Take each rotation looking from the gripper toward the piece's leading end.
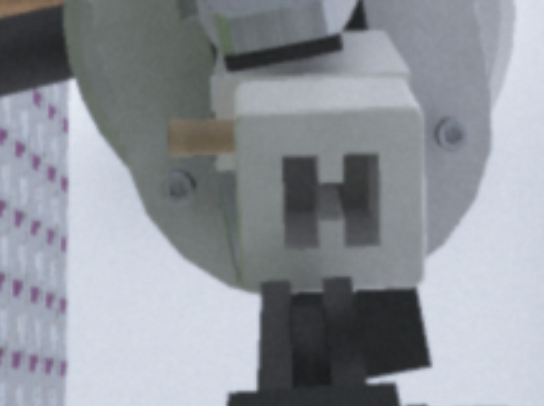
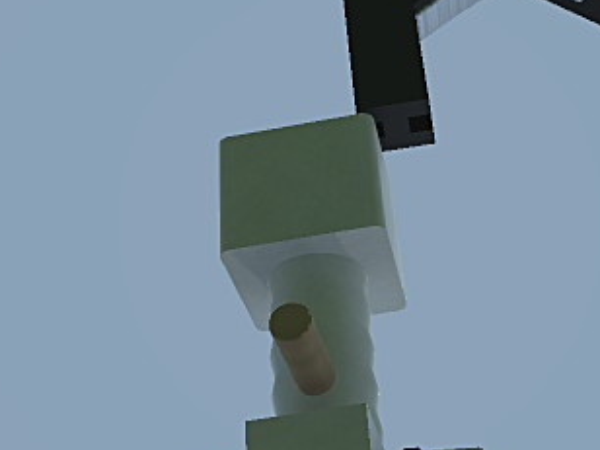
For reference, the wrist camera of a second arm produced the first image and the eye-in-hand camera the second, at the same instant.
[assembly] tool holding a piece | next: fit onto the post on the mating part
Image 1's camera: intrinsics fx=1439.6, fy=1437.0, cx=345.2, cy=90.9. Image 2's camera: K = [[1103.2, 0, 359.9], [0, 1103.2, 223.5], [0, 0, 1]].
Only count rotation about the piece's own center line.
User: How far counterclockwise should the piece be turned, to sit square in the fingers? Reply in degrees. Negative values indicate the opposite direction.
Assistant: -9.5
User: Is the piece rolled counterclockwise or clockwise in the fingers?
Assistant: counterclockwise
